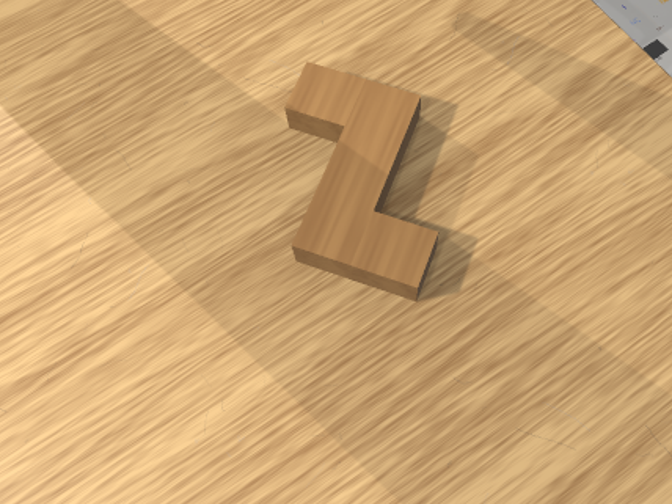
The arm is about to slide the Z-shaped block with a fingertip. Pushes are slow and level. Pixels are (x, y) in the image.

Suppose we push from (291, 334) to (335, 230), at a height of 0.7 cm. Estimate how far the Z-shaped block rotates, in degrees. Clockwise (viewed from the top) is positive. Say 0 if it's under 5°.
0
